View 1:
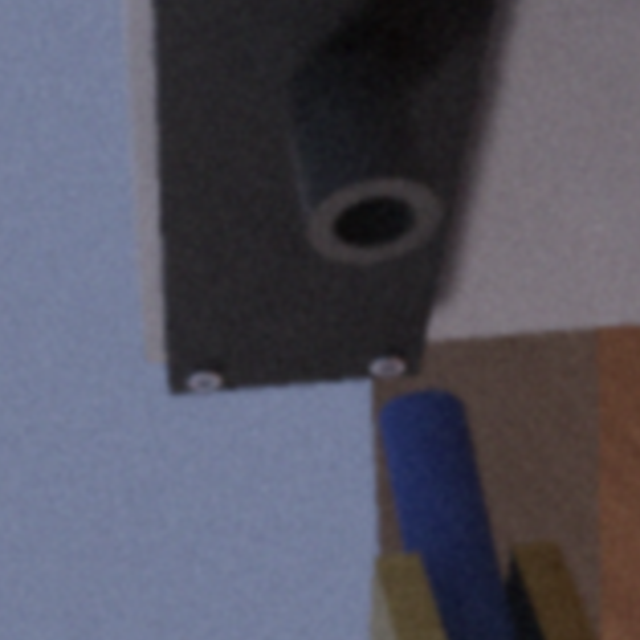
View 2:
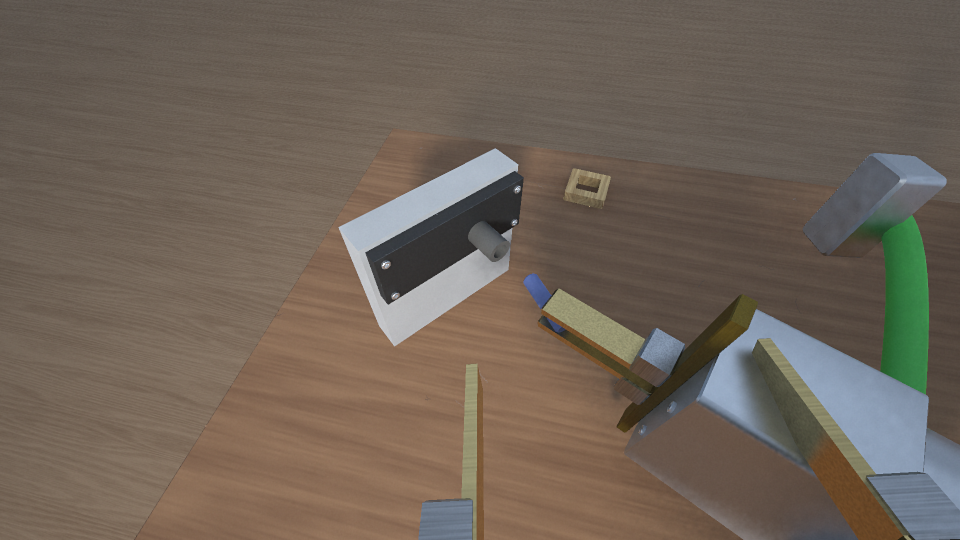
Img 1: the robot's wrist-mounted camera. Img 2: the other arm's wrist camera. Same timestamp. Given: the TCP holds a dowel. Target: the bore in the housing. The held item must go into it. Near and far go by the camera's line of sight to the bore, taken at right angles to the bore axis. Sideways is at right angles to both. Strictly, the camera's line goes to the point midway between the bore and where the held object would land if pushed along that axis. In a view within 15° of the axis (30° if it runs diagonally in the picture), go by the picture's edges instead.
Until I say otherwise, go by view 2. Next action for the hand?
Tilt the dowel's tail end 12 degrees up in the image and 6 degrees away from the camera, pivoting on its tip. Then guide it straight in.
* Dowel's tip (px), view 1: (419, 401)
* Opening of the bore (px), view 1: (374, 222)
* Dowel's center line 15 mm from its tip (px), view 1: (448, 542)
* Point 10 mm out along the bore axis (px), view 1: (390, 292)
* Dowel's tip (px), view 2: (529, 277)
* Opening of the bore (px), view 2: (500, 251)
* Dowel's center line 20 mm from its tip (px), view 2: (548, 306)
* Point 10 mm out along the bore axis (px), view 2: (511, 262)
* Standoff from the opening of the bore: 24.3 mm
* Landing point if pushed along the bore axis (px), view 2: (500, 251)
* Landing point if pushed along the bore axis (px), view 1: (375, 221)
